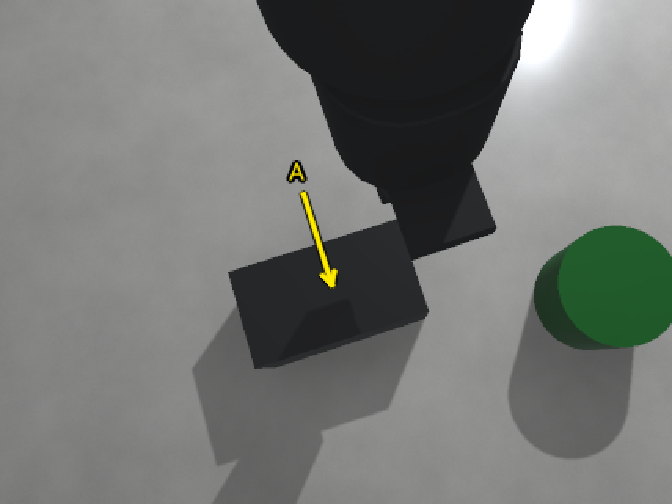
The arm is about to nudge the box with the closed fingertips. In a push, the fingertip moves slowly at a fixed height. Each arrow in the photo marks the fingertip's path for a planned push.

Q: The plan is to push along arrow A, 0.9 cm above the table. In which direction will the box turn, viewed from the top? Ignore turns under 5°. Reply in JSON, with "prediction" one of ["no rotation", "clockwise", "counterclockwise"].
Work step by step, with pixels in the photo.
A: The push goes from (303, 193) to (332, 285).
In the photo, it goes mostly down.
The center of mass is at (332, 297).
The push's line passes through the center of mass.
Pushing down, through the center of mass, slides it with almost no turn.
Answer: {"prediction": "no rotation"}
